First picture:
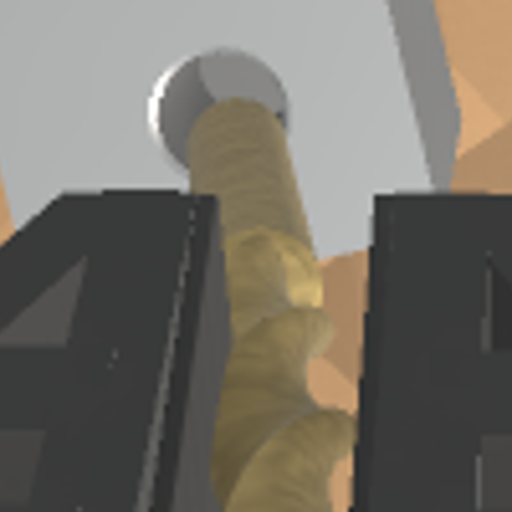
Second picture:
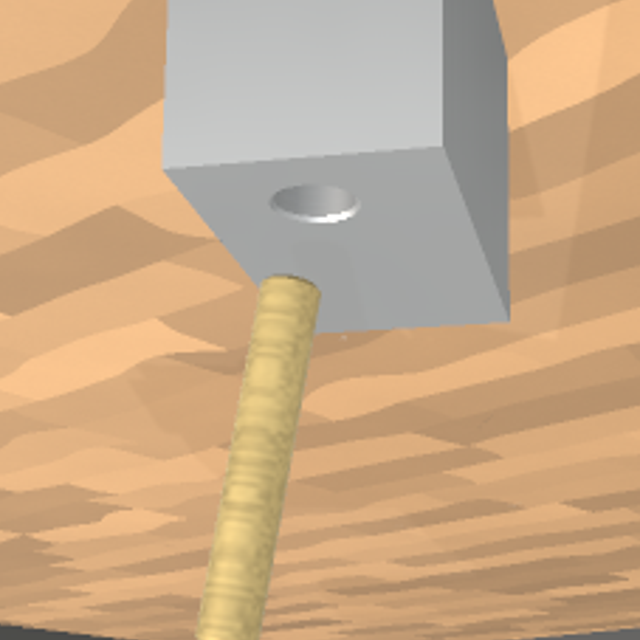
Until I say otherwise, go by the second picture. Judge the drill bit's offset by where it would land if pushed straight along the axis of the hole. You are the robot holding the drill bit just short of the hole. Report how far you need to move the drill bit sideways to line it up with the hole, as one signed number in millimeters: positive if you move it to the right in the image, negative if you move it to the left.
+1.9 mm
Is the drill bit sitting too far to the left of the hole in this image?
Yes
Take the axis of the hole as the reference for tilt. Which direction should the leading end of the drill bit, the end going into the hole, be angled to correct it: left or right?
left
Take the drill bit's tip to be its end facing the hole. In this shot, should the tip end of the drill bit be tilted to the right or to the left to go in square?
It should be tilted to the left.
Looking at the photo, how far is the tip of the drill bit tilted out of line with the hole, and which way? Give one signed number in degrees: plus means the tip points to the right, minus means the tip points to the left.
9°
